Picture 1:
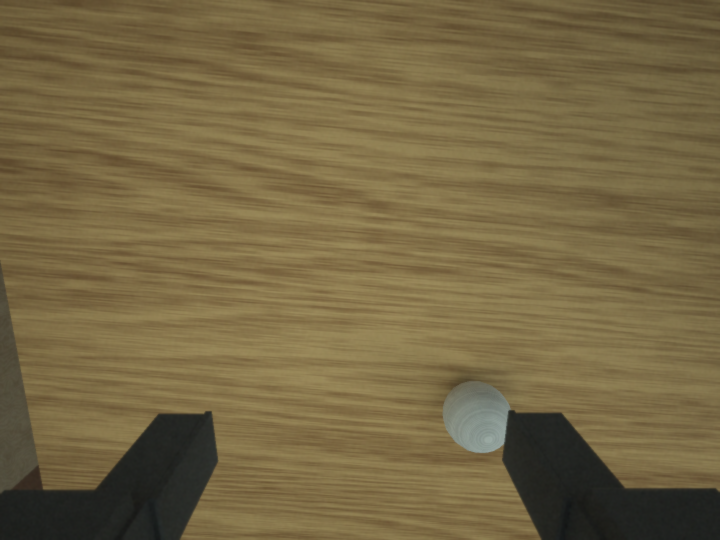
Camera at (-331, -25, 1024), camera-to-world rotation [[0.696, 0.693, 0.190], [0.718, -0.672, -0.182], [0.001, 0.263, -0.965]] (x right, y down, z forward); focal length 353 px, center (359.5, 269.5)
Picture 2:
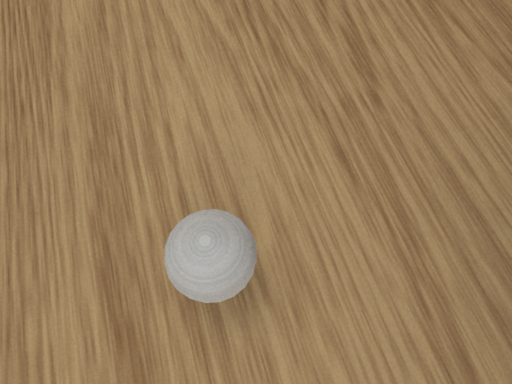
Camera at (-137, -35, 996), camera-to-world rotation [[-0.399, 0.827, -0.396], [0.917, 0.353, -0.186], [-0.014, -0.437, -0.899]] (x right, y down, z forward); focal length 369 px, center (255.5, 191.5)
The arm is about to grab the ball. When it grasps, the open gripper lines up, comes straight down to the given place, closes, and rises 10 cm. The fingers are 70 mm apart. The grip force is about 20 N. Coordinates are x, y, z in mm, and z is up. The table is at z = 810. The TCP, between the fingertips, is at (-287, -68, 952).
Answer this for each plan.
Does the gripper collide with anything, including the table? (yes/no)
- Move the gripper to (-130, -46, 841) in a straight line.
yes
